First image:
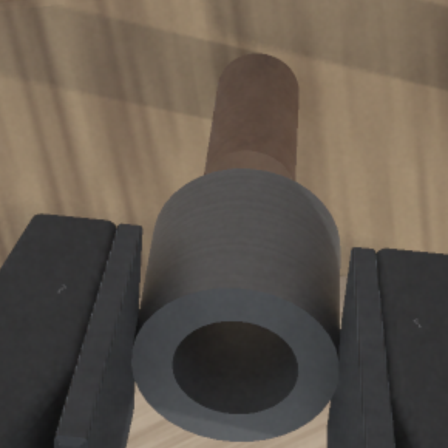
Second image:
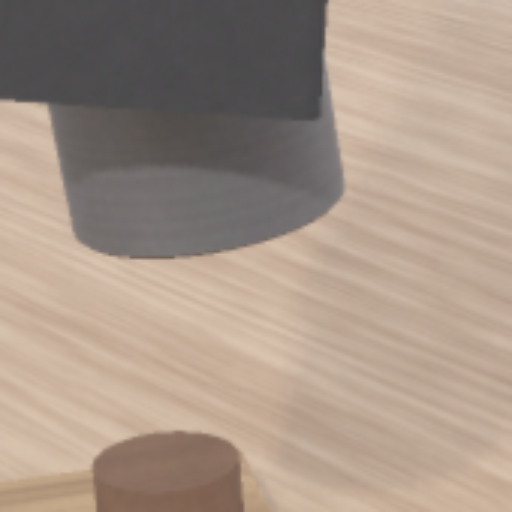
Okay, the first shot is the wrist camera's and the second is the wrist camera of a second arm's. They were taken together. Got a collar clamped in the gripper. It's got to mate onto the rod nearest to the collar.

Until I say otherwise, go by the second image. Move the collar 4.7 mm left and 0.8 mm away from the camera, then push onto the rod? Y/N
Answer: No. Tilt the collar's rear end 5 deg right, pivoting on its leading end. Then make that move, and push it straight on.
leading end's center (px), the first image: (246, 245)
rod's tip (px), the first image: (248, 192)
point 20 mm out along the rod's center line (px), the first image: (239, 285)
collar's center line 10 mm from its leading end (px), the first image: (241, 306)
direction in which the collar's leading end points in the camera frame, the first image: [0.01, -0.68, 0.73]
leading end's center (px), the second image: (209, 210)
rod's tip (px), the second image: (165, 460)
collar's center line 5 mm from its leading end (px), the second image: (197, 143)
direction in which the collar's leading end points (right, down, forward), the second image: [0.15, 0.89, 0.43]
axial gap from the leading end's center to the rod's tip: 19.5 mm
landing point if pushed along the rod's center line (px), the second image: (229, 459)
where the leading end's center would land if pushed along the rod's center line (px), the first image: (255, 156)
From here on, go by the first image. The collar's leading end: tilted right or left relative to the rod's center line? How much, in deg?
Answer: 0 deg
